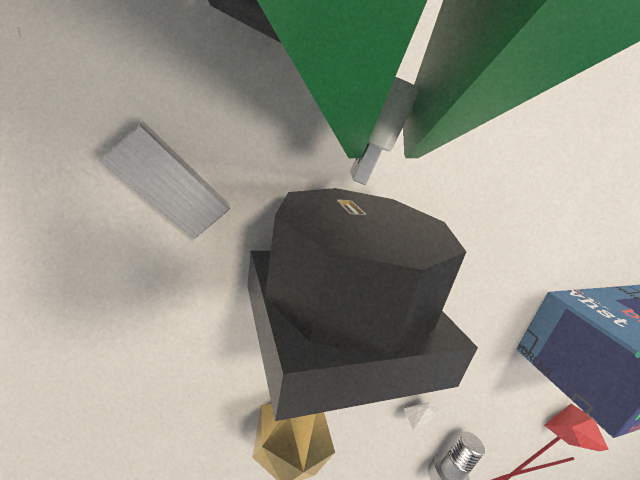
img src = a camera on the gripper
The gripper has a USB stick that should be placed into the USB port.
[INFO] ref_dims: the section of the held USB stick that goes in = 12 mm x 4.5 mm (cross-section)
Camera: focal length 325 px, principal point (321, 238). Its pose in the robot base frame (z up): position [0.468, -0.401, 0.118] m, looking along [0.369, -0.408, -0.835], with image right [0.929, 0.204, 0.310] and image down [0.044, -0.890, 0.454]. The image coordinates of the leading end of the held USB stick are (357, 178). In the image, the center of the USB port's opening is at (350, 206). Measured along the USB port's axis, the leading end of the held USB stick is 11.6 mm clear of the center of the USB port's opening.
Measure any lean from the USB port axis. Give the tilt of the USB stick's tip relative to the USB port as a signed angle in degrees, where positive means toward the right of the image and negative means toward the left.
-12°
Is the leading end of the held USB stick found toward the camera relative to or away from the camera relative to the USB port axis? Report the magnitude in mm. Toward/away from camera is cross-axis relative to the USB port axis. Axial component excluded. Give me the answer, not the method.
Toward, 4.9 mm
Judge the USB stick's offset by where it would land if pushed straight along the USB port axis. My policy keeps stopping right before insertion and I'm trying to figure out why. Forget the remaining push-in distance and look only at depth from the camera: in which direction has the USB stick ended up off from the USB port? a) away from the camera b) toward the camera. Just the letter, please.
b
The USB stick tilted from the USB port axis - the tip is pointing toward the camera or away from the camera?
Toward
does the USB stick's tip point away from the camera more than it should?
no
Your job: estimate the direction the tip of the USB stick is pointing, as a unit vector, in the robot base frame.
[-0.18, -0.98, -0.05]
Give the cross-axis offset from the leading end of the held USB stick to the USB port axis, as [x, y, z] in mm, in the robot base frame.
[2.3, 0.1, -4.4]
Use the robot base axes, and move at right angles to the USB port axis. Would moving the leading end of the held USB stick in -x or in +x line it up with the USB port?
+x
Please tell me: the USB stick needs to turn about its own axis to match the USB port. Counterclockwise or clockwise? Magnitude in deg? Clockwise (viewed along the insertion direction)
Counterclockwise, 18°
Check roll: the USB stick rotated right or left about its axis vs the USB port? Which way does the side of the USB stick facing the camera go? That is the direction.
Left
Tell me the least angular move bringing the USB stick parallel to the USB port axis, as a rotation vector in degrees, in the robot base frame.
[-3, 0, 12]
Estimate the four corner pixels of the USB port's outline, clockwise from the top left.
(337, 200), (350, 200), (364, 214), (351, 213)
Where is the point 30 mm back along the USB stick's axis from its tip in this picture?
(400, 83)
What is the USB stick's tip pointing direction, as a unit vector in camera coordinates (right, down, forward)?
[-0.38, 0.84, 0.38]
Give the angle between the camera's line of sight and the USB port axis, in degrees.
72°
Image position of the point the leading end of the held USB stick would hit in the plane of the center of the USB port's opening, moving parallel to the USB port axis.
(349, 211)
